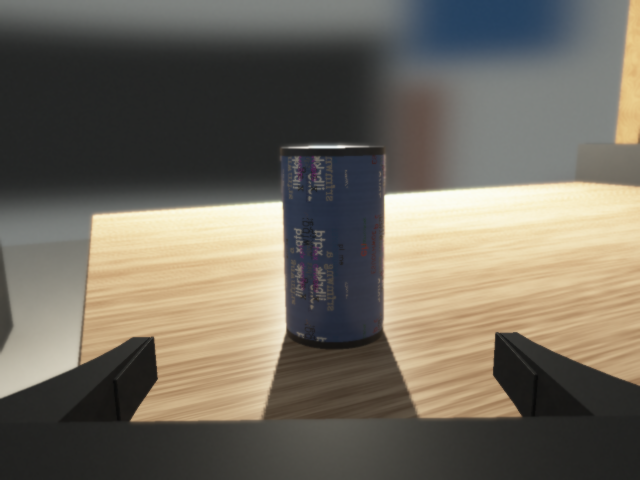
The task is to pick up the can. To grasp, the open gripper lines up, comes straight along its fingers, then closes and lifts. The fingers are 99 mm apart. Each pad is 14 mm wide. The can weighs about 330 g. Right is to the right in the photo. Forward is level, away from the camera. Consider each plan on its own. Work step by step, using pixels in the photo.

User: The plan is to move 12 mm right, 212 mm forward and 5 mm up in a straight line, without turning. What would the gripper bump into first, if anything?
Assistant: Path of the gripper's tip: [324, 355] to [337, 221]
Height above the table: 64 mm to 69 mm
After 203 mm, the body of the gripper hits the can at [330, 220].
Answer: The can

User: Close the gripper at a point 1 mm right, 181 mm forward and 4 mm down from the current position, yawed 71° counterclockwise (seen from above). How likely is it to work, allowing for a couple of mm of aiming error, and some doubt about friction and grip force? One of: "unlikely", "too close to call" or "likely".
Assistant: Open fingertips: [295, 259] and [345, 229]
Their height above the table: 60 mm
Way in: clear.
The fingers overlap it by 40 mm from their tips.
Width at the pads: 65 mm
Once gripped, the pads press on it head-on.
Weight: about 330 g
Center of mass: [333, 241]
The pads can hold that.
Answer: likely
